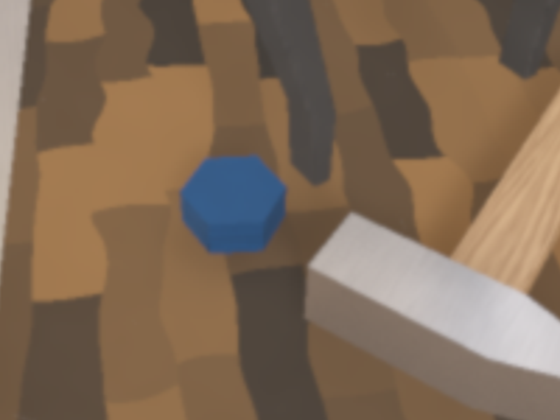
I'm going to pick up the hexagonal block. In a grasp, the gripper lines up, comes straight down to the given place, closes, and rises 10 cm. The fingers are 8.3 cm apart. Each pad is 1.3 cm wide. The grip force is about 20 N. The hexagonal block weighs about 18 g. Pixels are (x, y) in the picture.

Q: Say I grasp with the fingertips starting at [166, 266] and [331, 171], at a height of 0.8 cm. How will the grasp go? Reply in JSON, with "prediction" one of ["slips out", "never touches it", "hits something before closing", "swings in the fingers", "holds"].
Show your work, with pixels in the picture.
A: Way in: clear.
The fingers overlap it by 0.9 cm from their tips.
Width at the pads: 3.6 cm
Once gripped, the pads press on it head-on.
Weight: about 18 g
Center of mass: [233, 203], 1.0 cm horizontally from the middle of where it's gripped
The pads can hold that.
Answer: {"prediction": "holds"}
